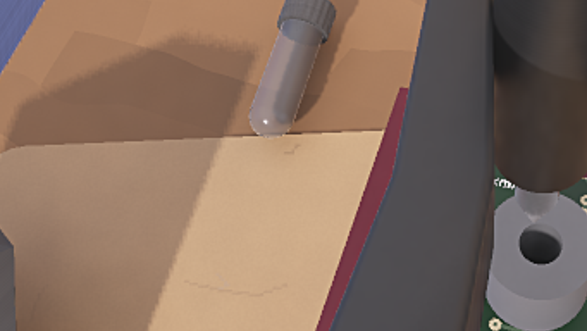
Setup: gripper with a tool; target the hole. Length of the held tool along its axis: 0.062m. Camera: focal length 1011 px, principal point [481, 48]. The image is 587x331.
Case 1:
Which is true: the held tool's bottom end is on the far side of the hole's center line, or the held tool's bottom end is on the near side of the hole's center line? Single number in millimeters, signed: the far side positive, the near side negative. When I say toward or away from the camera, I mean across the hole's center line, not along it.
0
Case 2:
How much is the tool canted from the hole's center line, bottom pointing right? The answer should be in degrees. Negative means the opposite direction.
0
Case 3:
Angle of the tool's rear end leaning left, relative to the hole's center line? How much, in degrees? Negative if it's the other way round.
0
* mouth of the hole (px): [540, 243]
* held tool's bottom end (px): [534, 219]
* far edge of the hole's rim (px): [543, 223]
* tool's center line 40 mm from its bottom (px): [553, 48]
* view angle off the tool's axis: 22 degrees
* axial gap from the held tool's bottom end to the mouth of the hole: 8 mm
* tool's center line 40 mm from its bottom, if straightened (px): [553, 48]
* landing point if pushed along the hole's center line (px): [531, 243]
